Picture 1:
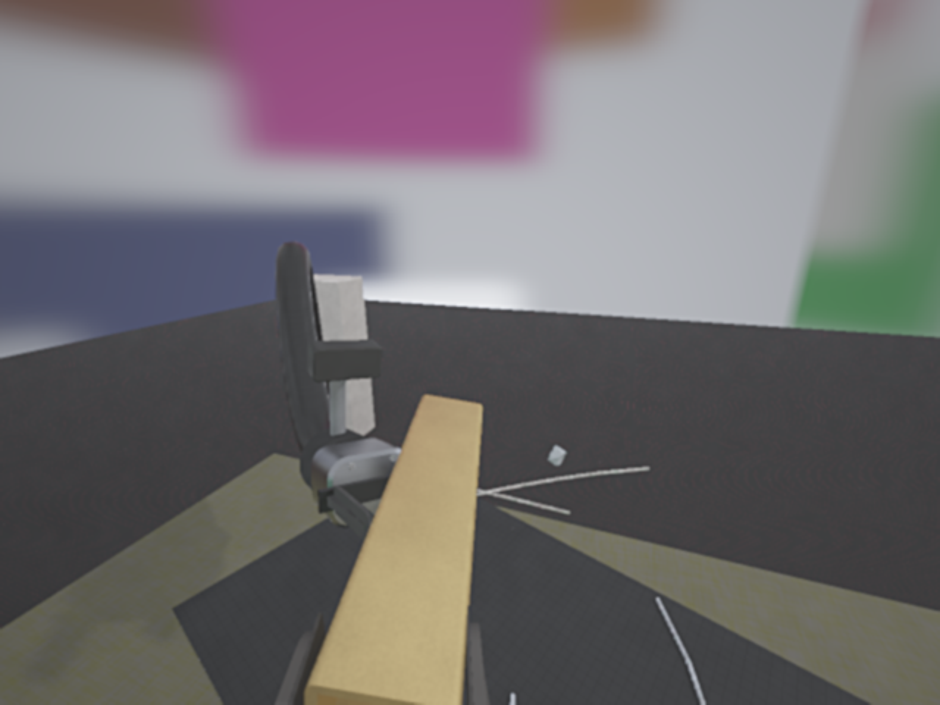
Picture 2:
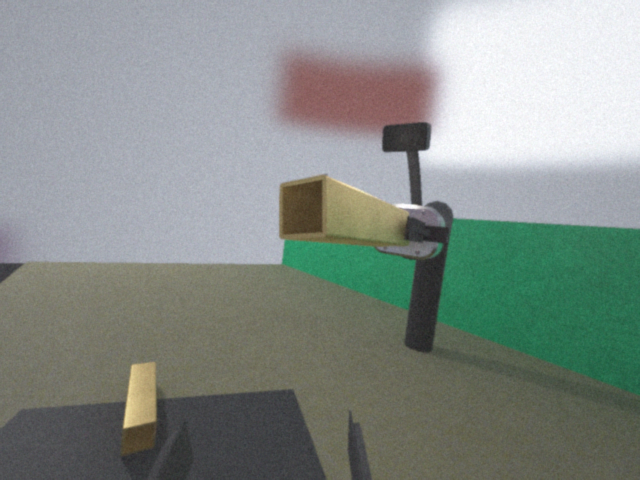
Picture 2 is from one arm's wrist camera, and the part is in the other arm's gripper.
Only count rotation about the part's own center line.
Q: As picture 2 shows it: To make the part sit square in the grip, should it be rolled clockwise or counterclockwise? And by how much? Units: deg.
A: clockwise, 10°
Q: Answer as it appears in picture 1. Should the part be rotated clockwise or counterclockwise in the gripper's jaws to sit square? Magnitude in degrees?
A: counterclockwise, 10°
